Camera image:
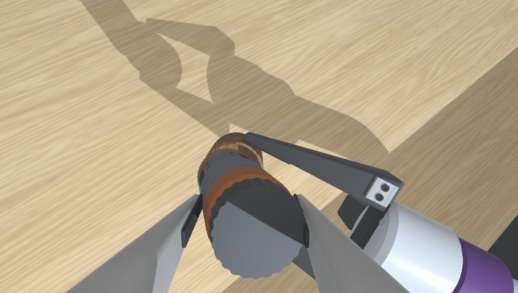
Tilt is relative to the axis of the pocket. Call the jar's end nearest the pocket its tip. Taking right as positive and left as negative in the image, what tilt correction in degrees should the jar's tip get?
11.7°
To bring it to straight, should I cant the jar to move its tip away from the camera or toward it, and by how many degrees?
Tip toward the camera, 9.2°
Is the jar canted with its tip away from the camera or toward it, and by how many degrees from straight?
Tip away from the camera, 9.2°
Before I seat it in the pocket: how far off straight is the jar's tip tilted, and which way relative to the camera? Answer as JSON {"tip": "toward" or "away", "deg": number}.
{"tip": "away", "deg": 9.2}
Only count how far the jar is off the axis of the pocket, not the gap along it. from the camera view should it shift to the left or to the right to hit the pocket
to the right
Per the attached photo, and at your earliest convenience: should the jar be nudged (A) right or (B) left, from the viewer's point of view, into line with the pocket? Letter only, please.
A
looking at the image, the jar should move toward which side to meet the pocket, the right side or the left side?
the right side
